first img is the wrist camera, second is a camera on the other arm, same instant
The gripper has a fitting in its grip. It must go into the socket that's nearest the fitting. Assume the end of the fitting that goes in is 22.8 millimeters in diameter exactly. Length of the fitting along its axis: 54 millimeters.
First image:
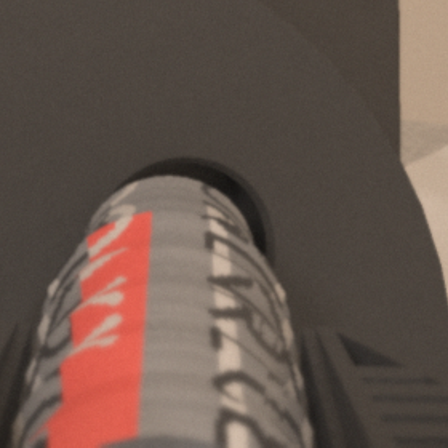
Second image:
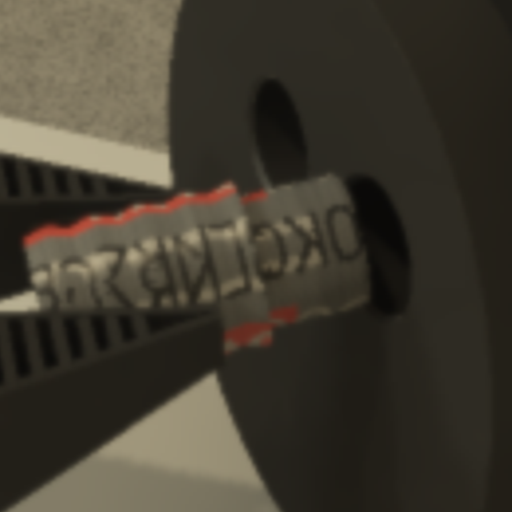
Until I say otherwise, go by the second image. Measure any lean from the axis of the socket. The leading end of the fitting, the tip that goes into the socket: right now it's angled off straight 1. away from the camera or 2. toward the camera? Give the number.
2
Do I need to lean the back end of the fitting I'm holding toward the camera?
Yes.
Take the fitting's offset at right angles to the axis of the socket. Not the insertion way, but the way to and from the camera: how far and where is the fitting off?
1 mm too far from the camera
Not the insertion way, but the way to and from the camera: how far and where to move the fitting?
1 mm closer to the camera
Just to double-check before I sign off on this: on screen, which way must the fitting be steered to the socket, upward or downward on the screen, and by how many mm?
Downward, 2 mm
